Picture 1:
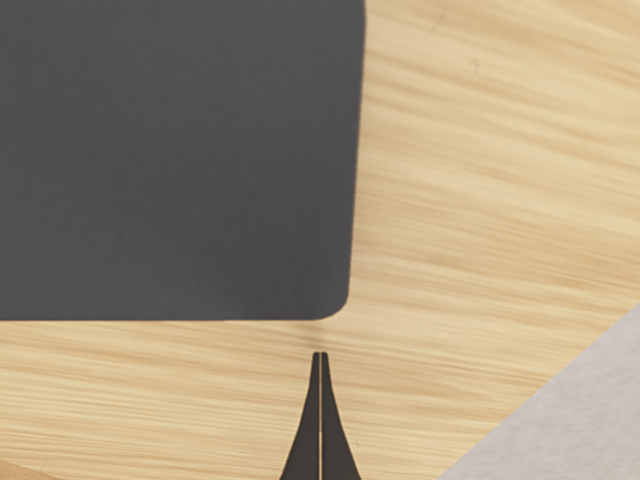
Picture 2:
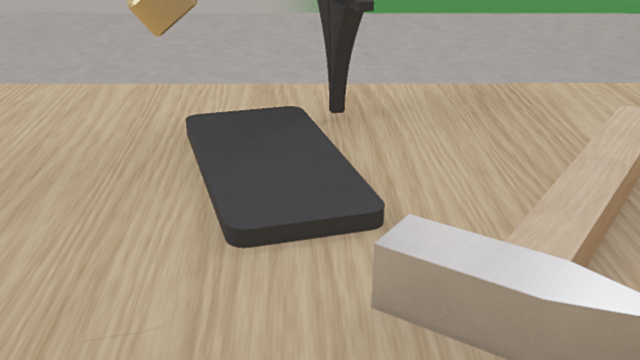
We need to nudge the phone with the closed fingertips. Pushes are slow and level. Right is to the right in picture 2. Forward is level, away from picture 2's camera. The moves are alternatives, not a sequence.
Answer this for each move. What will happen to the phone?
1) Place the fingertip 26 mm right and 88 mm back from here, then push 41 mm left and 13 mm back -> It slides, and turns clockwise by about 10° (seen from above).
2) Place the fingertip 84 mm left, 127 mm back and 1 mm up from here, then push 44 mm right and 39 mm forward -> It slides along with almost no turn.
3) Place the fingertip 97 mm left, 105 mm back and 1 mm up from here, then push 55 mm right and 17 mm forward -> It slides along with almost no turn.
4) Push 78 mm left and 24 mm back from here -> It slides, and turns counterclockwise by about 30° (seen from above).
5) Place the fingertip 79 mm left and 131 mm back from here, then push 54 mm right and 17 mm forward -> It slides, and turns counterclockwise by about 25° (seen from above).
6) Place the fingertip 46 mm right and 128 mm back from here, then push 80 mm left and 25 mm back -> It slides, and turns clockwise by about 30° (seen from above).
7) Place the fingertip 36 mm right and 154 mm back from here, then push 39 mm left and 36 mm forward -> It slides, and turns clockwise by about 10° (seen from above).
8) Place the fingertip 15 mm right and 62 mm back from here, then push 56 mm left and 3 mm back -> It slides, and turns counterclockwise by about 25° (seen from above).
